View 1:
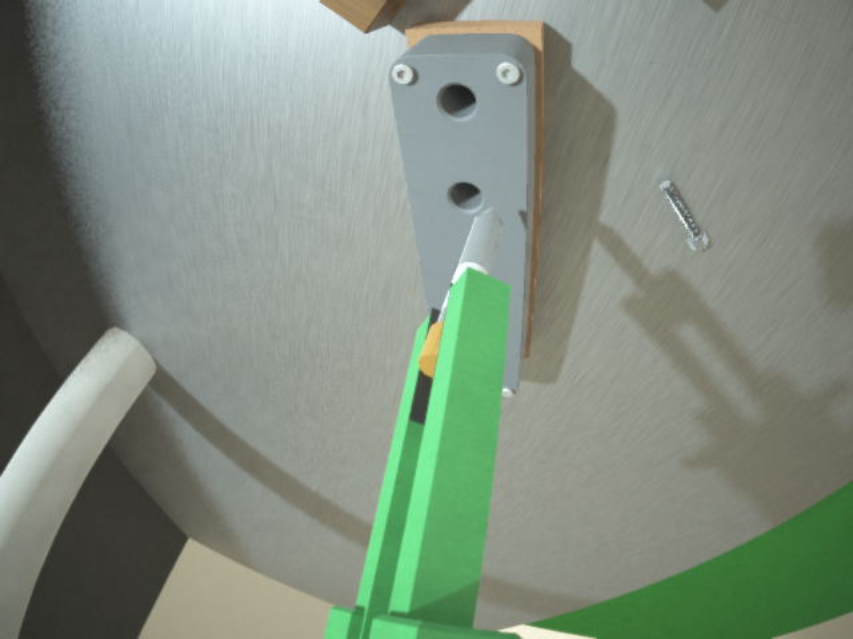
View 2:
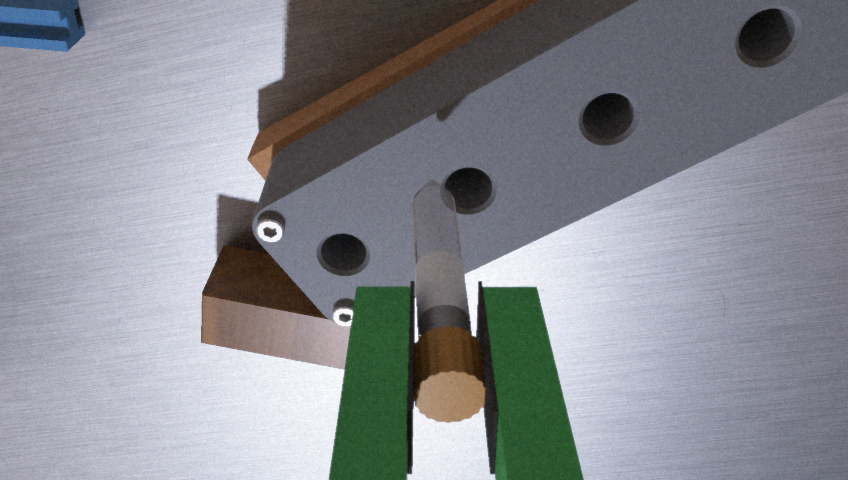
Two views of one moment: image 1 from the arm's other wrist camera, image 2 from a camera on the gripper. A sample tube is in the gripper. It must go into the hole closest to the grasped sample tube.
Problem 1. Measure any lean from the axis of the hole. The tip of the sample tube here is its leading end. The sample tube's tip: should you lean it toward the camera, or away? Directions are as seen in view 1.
away

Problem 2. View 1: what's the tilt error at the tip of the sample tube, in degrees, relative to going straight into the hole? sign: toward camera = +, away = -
+2°

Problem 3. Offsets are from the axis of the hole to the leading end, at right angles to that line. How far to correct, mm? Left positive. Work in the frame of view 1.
10 mm

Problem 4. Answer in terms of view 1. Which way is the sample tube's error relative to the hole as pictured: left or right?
Right

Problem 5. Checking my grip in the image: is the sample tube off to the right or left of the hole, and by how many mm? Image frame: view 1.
Right, 10 mm

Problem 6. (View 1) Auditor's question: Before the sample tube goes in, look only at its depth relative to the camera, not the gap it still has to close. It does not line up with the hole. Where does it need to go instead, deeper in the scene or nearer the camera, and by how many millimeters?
Deeper in the scene, 7 mm

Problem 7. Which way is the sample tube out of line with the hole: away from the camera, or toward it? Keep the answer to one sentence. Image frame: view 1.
It is out of line toward the camera.

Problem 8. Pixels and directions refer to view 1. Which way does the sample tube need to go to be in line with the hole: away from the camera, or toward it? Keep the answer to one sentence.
It needs to go away from the camera.
